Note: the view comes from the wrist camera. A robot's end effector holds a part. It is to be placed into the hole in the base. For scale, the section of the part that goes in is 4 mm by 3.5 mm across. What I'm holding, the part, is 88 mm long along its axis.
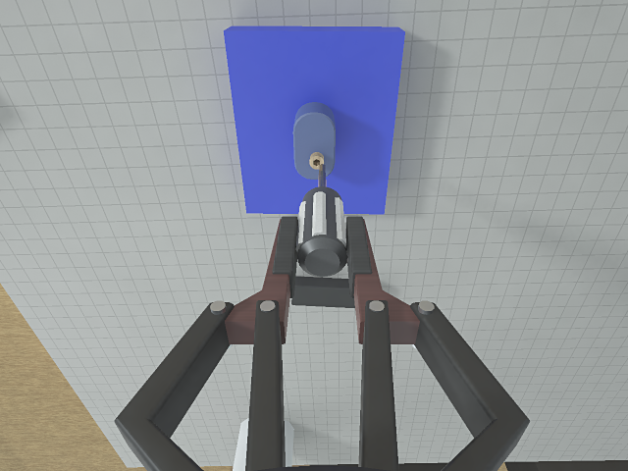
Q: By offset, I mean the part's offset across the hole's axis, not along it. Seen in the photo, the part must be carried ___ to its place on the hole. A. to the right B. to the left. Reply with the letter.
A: B
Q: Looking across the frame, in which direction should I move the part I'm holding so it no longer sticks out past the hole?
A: To the left.
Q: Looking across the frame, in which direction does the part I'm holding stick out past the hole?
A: To the right.
